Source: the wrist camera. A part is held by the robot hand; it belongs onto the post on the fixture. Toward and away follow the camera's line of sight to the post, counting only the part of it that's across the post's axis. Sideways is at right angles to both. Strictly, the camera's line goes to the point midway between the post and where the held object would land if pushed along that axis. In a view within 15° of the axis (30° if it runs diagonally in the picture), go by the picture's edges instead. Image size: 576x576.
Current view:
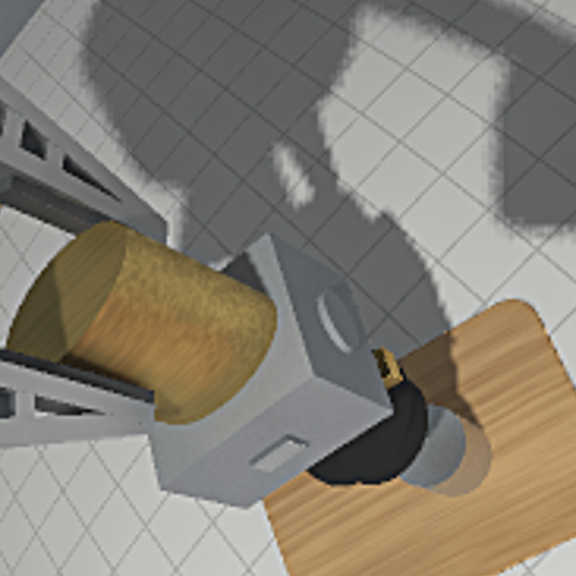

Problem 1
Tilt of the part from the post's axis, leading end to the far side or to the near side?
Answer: near side
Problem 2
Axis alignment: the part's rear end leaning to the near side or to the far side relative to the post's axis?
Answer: far side
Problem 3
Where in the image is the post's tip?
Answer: [426, 445]
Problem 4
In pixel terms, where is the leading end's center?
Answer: [379, 428]
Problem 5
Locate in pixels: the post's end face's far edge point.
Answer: [392, 431]
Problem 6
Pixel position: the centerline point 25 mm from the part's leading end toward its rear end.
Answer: [308, 398]
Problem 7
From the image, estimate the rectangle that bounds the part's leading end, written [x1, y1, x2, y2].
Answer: [332, 373, 429, 484]
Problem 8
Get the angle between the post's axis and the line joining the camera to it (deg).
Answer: 27
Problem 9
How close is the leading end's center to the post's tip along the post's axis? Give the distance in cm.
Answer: 2.47 cm
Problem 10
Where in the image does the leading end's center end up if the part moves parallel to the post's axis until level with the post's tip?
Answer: [426, 448]
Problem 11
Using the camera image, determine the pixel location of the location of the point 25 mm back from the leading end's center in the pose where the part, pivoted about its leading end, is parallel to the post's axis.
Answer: [319, 404]
